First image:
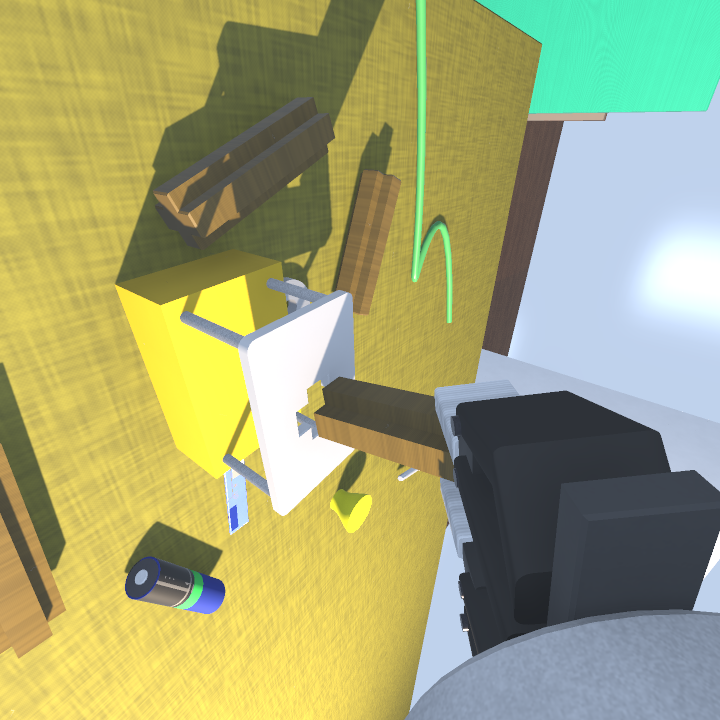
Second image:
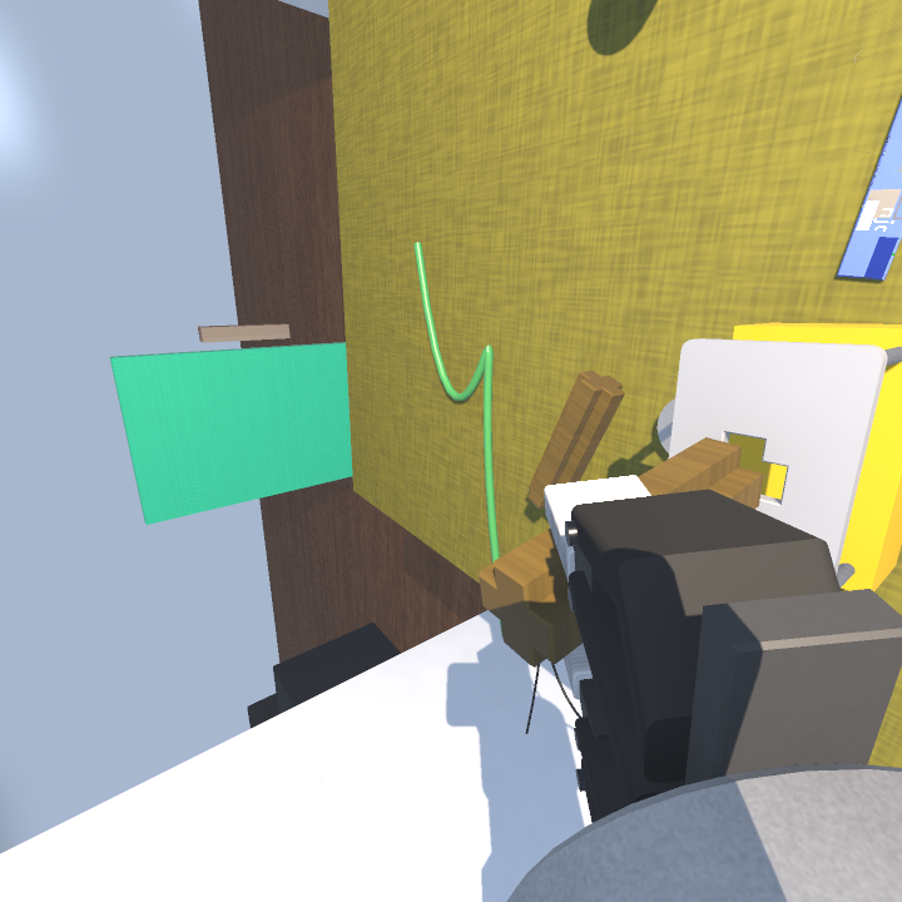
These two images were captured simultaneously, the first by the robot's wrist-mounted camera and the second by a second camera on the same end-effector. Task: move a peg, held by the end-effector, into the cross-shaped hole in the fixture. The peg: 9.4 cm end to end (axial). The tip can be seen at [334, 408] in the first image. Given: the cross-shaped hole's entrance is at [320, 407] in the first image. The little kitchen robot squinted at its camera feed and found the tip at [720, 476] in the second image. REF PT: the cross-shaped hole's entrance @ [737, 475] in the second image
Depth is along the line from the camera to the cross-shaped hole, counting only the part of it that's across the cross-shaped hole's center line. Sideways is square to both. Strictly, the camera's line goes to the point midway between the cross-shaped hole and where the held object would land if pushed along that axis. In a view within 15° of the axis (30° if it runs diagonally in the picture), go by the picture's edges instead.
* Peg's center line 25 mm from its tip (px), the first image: [382, 421]
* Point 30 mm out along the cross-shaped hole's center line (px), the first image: [376, 435]
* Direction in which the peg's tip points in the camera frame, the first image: [-0.81, -0.14, 0.57]
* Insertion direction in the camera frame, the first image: [-0.79, -0.32, 0.52]
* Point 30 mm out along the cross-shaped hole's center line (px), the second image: [692, 496]
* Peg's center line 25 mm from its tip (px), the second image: [677, 505]
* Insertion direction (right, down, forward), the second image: [0.79, -0.19, 0.58]
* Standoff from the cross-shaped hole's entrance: 5 mm
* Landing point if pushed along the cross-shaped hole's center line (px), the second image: [728, 472]
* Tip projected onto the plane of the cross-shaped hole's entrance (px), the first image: [325, 403]

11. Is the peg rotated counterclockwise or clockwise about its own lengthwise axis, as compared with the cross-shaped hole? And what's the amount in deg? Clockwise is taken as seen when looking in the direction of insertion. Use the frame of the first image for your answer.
Clockwise, 2 degrees

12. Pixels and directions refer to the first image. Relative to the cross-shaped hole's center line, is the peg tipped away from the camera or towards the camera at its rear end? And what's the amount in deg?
Towards, 6 degrees

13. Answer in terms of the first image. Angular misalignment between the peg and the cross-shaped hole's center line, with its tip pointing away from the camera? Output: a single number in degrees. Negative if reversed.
6

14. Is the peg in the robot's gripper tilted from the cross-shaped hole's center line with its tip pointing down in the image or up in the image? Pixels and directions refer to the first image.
Down

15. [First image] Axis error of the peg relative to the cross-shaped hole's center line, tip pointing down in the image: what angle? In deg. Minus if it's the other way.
9

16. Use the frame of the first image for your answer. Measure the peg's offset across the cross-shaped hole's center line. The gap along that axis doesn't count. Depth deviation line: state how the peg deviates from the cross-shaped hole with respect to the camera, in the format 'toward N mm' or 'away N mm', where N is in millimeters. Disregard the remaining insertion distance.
away 2 mm

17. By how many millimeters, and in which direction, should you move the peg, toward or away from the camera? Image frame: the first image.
2 mm toward the camera
